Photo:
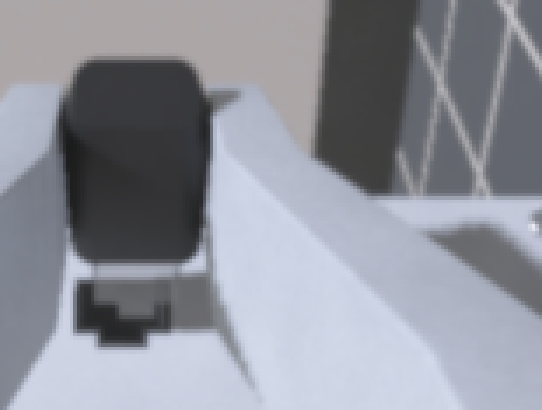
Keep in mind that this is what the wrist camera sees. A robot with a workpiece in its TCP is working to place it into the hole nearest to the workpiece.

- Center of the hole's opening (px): (122, 306)
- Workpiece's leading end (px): (136, 282)
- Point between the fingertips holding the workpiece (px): (136, 166)
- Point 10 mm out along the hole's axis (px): (121, 272)
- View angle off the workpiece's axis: 29 degrees
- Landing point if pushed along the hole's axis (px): (136, 305)
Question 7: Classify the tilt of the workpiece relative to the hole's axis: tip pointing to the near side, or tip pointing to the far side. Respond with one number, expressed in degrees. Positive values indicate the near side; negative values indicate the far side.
0
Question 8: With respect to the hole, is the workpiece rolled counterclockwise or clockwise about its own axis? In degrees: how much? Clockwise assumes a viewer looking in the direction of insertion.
0 degrees
